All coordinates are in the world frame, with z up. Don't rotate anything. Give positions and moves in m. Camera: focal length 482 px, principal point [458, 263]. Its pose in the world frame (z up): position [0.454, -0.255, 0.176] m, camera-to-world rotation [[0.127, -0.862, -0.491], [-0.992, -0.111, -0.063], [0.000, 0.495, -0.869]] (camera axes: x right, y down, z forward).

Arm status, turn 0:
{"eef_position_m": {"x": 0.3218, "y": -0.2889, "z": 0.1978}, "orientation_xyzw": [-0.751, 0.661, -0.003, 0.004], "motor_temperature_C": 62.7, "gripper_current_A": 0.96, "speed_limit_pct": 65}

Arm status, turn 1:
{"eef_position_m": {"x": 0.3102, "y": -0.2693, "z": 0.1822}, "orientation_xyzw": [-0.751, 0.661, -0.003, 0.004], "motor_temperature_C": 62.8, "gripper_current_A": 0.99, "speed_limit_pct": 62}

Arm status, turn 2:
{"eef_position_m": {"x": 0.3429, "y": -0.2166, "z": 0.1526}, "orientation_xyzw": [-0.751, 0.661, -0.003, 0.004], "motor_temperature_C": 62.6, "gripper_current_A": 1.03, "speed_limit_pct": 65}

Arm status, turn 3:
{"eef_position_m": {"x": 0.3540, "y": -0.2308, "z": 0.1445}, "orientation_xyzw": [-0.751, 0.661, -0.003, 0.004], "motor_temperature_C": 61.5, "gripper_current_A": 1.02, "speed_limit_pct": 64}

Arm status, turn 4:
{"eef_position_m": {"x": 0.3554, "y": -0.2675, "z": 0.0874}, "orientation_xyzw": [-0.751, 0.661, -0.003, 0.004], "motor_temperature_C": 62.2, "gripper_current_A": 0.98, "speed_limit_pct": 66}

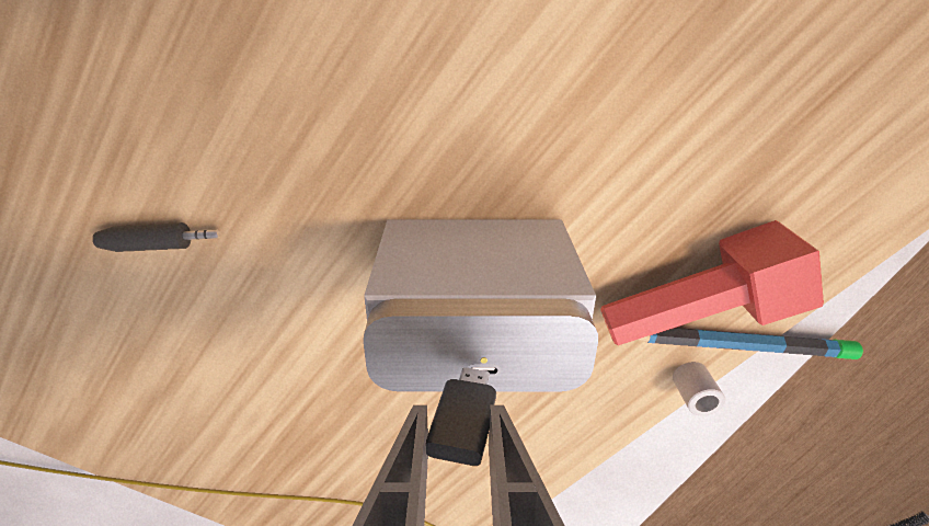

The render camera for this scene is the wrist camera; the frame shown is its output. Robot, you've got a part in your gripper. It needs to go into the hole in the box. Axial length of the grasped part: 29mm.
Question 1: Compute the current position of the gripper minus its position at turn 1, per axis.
{"x": 0.0452, "y": 0.0018, "z": -0.0948}
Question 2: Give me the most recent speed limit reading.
66%
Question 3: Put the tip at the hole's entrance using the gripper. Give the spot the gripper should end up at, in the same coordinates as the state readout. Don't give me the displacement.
{"x": 0.3531, "y": -0.2703, "z": 0.0841}
